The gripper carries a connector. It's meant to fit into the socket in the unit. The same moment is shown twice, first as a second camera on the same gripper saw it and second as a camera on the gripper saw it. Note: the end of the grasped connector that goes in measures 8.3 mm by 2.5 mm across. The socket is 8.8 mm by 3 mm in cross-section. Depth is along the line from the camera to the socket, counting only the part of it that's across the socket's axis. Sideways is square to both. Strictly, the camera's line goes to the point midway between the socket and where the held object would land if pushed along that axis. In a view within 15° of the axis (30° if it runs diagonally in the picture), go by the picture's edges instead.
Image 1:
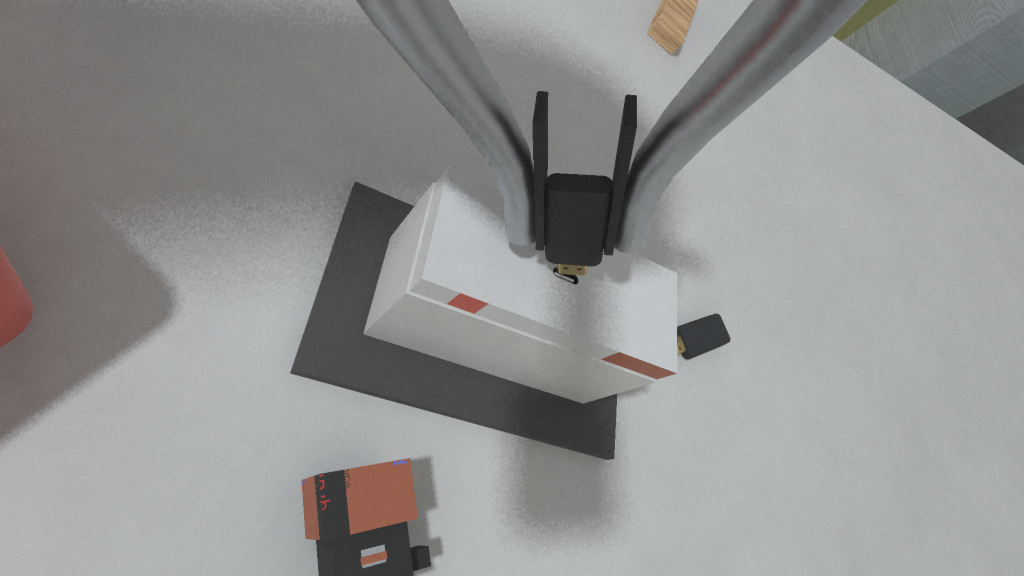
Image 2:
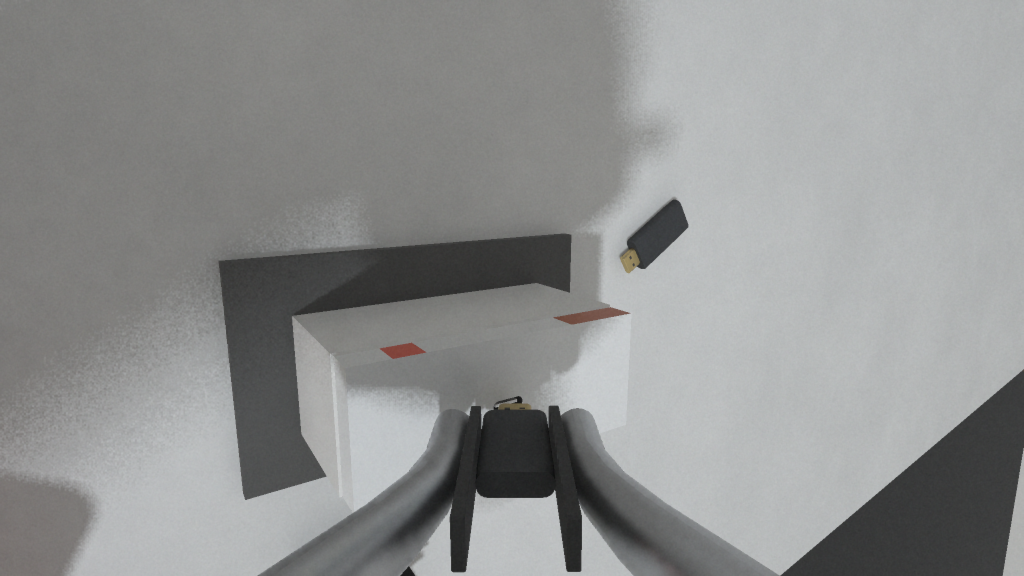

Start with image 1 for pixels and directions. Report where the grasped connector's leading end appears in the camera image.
(572, 271)
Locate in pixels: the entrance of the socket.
(565, 276)
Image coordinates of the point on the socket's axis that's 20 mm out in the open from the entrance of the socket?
(611, 247)
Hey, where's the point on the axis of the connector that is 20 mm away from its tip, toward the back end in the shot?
(575, 228)
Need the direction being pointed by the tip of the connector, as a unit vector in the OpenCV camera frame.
[0.06, 0.51, 0.86]
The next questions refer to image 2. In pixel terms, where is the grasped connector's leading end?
(514, 408)
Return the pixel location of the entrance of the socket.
(508, 404)
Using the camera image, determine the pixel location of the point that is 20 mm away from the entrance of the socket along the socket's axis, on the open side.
(556, 435)
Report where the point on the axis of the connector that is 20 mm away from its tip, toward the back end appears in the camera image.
(515, 444)
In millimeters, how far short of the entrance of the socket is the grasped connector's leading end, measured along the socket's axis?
3.1 mm
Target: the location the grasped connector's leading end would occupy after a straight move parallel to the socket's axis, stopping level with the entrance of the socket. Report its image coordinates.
(508, 403)
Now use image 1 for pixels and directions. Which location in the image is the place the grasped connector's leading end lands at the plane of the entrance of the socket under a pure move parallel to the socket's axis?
(565, 275)
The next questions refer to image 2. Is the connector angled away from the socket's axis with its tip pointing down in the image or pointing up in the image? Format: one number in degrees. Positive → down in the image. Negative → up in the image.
-18.5
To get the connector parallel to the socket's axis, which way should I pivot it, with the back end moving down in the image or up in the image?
up
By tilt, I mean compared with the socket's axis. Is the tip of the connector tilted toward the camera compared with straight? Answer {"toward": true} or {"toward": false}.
{"toward": false}
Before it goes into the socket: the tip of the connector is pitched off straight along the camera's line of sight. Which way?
Away from the lens
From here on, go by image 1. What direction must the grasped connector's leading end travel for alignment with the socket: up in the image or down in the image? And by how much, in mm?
0.1 mm down
